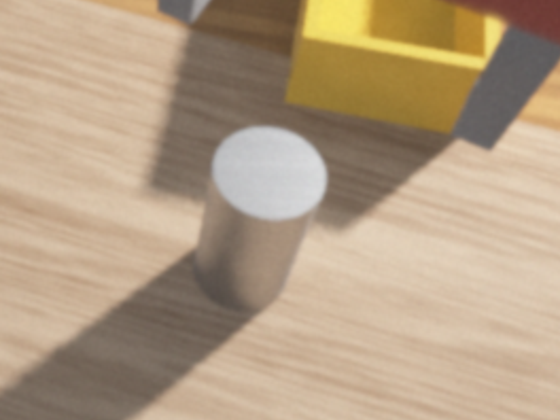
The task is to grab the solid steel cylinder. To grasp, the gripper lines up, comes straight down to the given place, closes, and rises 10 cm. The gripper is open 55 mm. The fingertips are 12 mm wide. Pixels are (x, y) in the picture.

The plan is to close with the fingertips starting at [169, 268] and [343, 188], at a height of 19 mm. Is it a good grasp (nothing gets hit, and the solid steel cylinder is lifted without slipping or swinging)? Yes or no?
Yes
